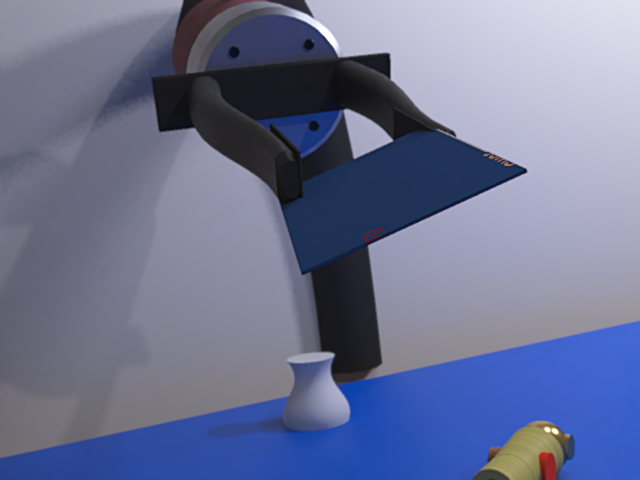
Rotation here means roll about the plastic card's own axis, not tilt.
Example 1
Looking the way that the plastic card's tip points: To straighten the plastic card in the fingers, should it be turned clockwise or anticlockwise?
Anticlockwise
